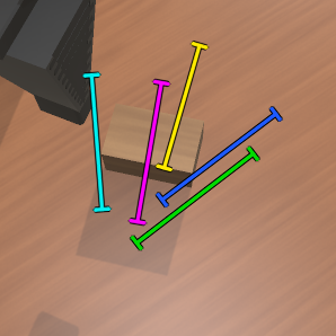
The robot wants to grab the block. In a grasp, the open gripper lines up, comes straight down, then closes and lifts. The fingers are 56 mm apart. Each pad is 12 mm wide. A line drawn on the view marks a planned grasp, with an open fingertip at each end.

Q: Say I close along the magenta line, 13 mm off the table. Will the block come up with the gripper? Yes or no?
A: Yes
